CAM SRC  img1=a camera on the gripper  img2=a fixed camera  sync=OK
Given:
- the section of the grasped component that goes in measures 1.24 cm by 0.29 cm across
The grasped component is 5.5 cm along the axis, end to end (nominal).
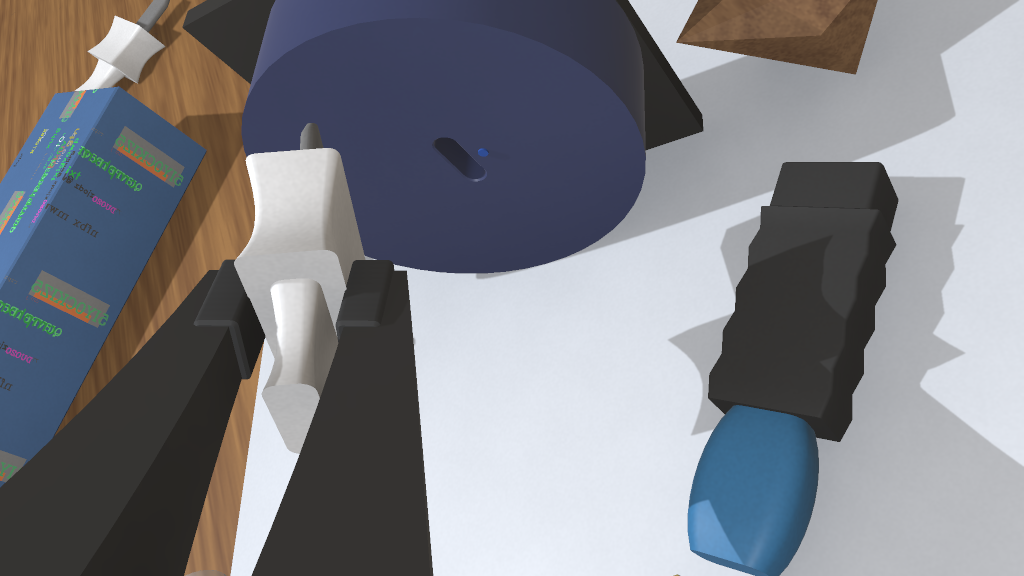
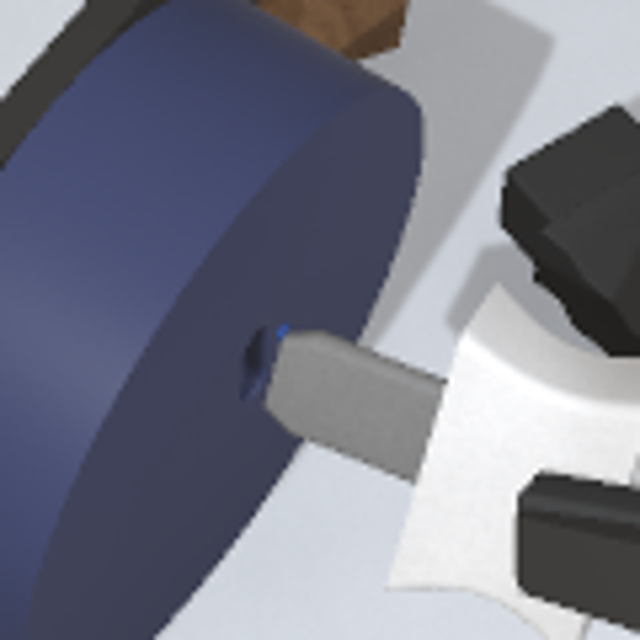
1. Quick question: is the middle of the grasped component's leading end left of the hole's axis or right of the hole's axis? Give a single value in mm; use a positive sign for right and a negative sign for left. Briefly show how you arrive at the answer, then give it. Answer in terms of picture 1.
Tip at [315, 141], hole at [460, 160]
Gap along the axis ≈ 9.8 mm
Pushed straight in, it lands at [324, 99]
Its miss has a component of 143.0 px left
Scale that way ≈ 5.38 px/mm
Offset = 143.0 / 5.38 = 26.6 mm
Answer: -26.6
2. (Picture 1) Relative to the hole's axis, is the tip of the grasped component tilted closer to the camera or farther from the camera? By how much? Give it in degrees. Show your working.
If it were straight, the grasped component would be seen about 52° from end-on
It's seen about 44° from end-on
Its rear end leans 52 - 44 = 8° closer to the camera, so its tip points farther from the camera
Answer: Farther, 8°
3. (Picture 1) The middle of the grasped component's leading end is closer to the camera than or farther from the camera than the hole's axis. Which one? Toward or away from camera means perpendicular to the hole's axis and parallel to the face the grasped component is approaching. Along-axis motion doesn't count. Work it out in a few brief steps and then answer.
Picture 1: tip at [315, 141], hole at [460, 160]
Picture 2: tip at [276, 370], hole at [254, 364]
Let g be the gap along the axis, d the offset away from picture 1's camera, and s the offset to the right in picture 1
s ≈ -26.6 mm
In picture 1 it looks -0.3 mm out along the axis: 0.79 g + 0.61 d + 0.06 s = -0.3
In picture 2 it looks -0.7 mm across the axis (down is positive): 0.94 d - 0.34 s = -0.7
Solving: g = 9.6 mm, d = -10.4 mm
Answer: Closer
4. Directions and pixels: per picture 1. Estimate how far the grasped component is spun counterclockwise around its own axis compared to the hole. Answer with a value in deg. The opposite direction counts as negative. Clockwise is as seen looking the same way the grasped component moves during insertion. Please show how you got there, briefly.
Across its tip, its midline runs from [309, 142] to [321, 141]
Matched to the hole, that would run from [311, 144] to [320, 138]
So it's rolled about 31° clockwise
Answer: -31
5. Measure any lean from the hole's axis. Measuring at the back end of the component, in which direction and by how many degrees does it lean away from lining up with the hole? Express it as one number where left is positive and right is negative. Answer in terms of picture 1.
-7°
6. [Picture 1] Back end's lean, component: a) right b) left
a
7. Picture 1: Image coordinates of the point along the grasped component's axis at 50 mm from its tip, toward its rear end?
[303, 388]
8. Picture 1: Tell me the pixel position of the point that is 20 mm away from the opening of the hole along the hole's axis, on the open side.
[450, 245]
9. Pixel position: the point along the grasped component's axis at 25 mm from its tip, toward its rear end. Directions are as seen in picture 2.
[504, 462]
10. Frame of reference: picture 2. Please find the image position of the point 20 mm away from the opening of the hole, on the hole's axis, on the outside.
[406, 458]
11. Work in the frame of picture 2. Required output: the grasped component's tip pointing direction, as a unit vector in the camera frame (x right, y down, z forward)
[-0.89, -0.33, 0.32]
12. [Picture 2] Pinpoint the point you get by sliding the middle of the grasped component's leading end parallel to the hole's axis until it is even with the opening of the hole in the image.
[198, 322]
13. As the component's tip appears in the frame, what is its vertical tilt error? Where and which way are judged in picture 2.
Tip tilted down
